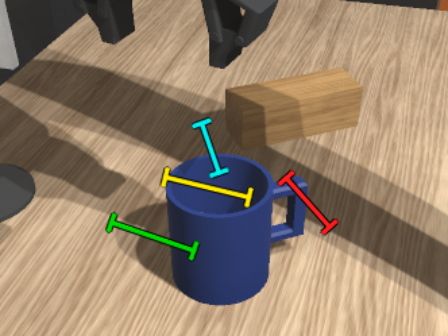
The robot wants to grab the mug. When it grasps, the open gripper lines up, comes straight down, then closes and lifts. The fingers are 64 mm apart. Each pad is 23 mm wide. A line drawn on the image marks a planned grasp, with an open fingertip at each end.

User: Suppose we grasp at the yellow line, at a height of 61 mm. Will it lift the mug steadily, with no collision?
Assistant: No
